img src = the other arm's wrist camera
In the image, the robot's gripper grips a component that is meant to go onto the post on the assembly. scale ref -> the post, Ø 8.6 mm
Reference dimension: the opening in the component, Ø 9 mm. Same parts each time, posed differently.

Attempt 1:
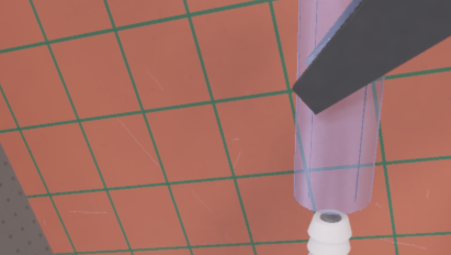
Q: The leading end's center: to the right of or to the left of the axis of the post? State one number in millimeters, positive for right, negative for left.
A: 0.0

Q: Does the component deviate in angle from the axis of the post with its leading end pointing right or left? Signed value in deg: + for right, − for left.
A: 0

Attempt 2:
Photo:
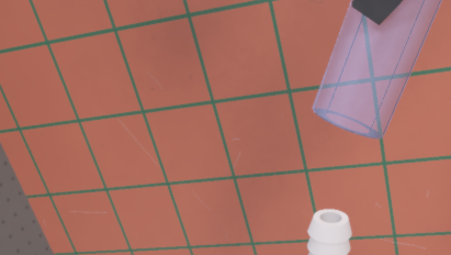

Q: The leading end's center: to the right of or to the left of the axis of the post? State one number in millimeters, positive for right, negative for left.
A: +1.9

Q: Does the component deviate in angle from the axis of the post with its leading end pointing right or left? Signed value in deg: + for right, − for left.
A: -17

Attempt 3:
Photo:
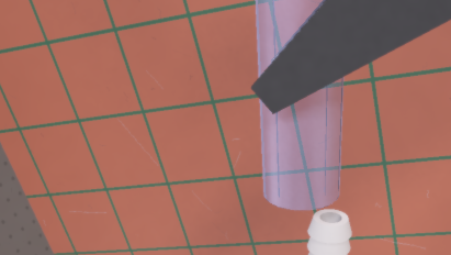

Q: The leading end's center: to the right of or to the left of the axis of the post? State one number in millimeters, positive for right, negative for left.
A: -5.8

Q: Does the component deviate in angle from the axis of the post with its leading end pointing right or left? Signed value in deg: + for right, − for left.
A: +2

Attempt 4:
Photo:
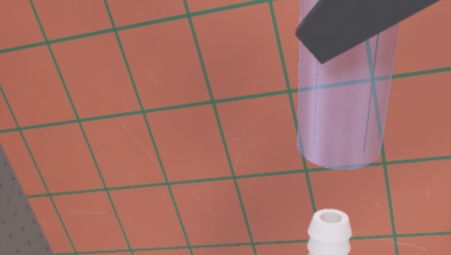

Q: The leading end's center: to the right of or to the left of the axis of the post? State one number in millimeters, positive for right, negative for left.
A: +0.6

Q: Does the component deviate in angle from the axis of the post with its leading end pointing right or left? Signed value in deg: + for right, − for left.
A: -1

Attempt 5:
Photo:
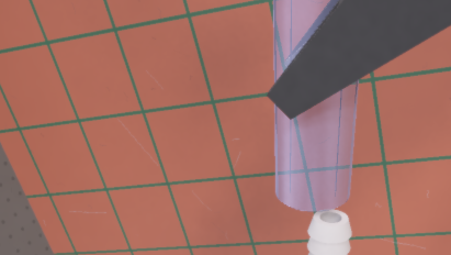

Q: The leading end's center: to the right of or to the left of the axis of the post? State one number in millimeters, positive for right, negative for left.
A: -3.8

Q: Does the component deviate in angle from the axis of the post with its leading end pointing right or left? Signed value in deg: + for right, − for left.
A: +1

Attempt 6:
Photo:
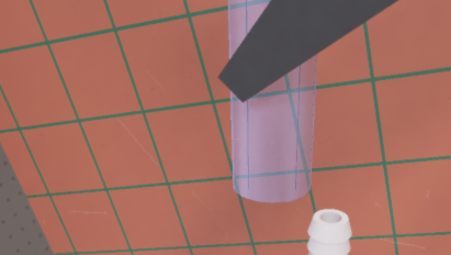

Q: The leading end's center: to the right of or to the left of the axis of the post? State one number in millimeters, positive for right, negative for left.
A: -11.3

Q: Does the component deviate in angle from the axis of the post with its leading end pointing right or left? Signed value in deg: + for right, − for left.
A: 0
